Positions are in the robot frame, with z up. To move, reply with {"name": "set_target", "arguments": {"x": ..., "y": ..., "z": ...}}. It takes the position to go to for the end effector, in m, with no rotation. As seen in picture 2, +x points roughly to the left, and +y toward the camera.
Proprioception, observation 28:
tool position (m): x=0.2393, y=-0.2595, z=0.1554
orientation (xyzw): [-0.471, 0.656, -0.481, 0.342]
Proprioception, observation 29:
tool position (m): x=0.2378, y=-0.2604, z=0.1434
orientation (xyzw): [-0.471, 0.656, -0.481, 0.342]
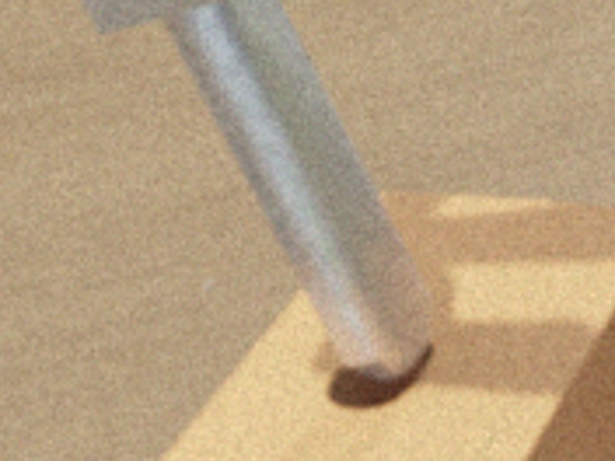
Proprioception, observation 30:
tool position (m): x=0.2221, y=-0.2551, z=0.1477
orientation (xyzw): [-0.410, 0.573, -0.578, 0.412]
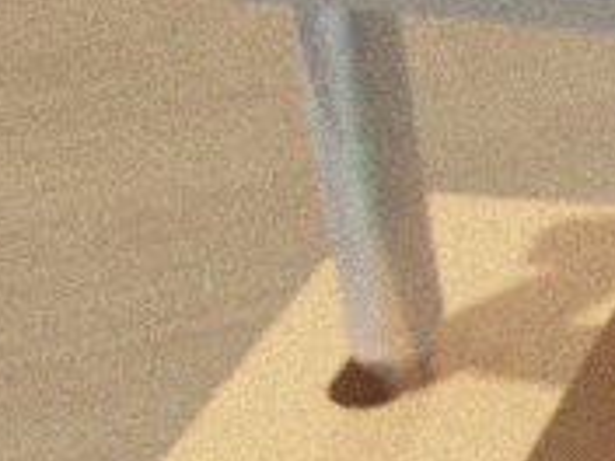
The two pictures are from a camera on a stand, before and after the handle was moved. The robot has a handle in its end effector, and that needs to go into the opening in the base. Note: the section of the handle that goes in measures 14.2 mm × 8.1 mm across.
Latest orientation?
[-0.410, 0.573, -0.578, 0.412]

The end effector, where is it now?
x=0.2221, y=-0.2551, z=0.1477

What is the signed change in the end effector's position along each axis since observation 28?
x=-0.0172, y=0.0044, z=-0.0077

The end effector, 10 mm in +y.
{"name": "set_target", "arguments": {"x": 0.2221, "y": -0.2451, "z": 0.1477}}
